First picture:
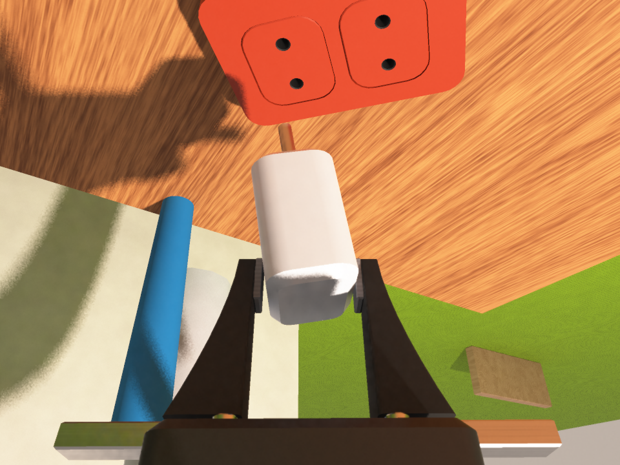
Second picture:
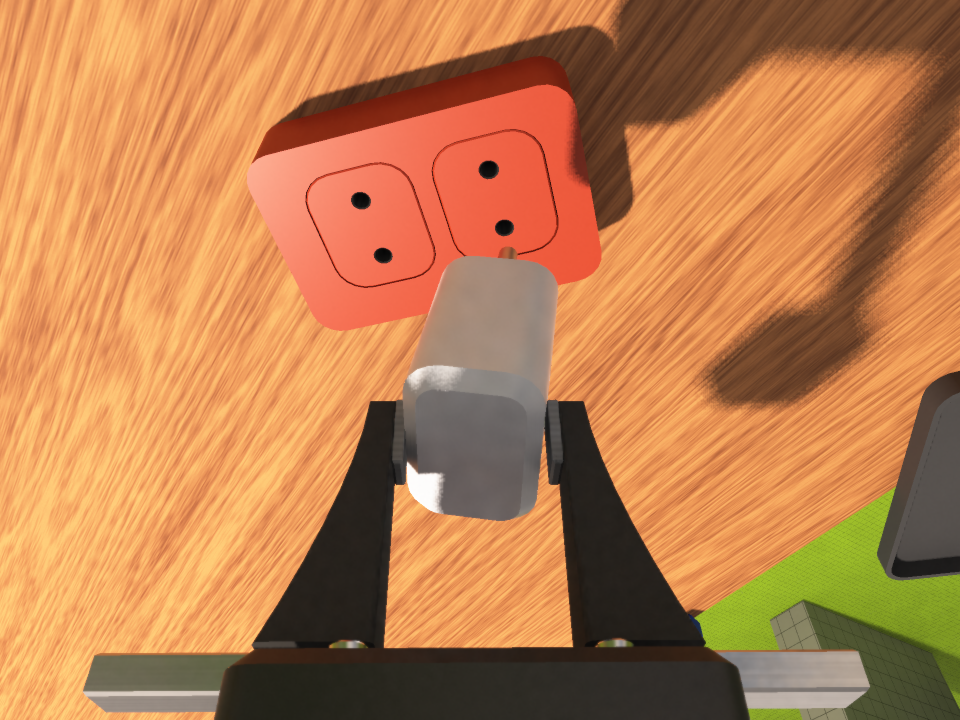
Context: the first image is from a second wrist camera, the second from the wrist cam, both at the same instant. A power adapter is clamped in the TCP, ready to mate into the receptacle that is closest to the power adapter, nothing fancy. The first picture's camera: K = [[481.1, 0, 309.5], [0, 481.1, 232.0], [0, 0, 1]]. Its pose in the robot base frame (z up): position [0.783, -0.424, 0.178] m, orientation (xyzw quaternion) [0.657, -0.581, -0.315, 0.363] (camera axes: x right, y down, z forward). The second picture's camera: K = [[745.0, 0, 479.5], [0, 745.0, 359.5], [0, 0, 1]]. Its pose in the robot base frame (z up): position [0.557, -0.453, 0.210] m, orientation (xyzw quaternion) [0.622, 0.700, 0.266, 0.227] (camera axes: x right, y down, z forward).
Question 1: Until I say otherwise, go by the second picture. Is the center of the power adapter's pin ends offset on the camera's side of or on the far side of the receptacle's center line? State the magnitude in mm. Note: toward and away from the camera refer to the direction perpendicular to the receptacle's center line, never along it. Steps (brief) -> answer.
The second picture: tip at (506, 288), receptacle at (496, 199)
The first picture: tip at (285, 145), receptacle at (290, 64)
Let g be the gap along the axis, d the offset away from the second picture's camera, and s the offset to the right in the second picture
s ≈ 1.1 mm
In the second picture it looks 21.0 mm out along the axis: 0.48 g + 0.88 d = 21.0
In the first picture it looks 26.1 mm out along the axis: 0.62 g - 0.78 d + 0.1 s = 26.1
Solving: g = 42.7 mm, d = 0.6 mm
Final answer: Far side, 0.6 mm
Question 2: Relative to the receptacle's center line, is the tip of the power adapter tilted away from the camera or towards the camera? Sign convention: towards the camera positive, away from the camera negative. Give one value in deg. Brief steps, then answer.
Tip at (506, 288)
50 mm back along its center line: (476, 428)
If it were straight, that would be at (517, 441)
The difference has a component of 12.5 px towards the camera
At about 3.64 px/mm, that's 12.5 / 3.64 = 3.4 mm
Its back end leans asin(3.4 / 50) = 4° that way, so its tip points away from the camera
Final answer: -4
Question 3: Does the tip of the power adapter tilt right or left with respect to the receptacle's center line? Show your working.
Tip at (506, 288)
50 mm back along its center line: (476, 428)
If it were straight, that would be at (517, 441)
The difference has a component of 39.4 px left
At about 5.28 px/mm, that's 39.4 / 5.28 = 7.5 mm
Its back end leans asin(7.5 / 50) = 9° that way, so its tip points right
Final answer: Right
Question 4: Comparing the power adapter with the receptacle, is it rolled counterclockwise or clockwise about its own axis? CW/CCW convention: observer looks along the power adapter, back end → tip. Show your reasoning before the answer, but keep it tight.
Across its tip, its midline runs from (498, 287) to (515, 289)
Matched to the receptacle, that would run from (498, 289) to (515, 287)
So it's rolled about 15° clockwise
Final answer: Clockwise
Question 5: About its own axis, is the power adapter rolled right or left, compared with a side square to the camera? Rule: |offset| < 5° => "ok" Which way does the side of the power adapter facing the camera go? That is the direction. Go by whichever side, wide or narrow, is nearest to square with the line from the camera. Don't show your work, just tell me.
Left
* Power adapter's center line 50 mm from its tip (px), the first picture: (308, 277)
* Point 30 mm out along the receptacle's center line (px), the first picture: (288, 119)
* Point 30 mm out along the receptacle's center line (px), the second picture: (500, 258)
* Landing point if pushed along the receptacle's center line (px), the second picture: (500, 200)
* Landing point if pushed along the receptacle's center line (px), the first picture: (287, 64)
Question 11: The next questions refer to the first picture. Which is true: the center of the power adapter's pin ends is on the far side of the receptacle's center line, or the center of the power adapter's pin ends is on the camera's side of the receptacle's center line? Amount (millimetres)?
Camera's side, 0.3 mm
